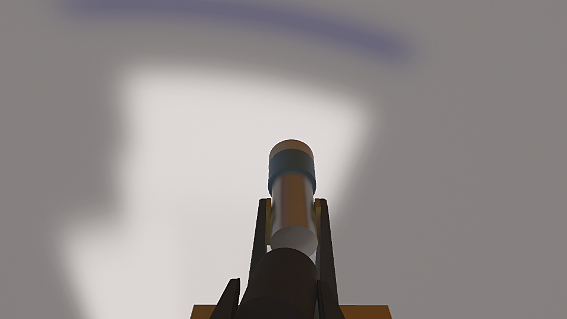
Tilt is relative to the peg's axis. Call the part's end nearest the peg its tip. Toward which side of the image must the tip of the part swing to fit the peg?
Left
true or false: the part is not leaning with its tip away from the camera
false
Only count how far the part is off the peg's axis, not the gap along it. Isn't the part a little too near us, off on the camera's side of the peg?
No
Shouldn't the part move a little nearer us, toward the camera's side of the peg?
Yes
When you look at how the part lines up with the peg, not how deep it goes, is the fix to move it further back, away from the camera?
No
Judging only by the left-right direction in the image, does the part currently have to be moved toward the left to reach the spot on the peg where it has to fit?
No
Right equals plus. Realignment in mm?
3.0 mm
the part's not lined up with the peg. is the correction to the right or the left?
to the right
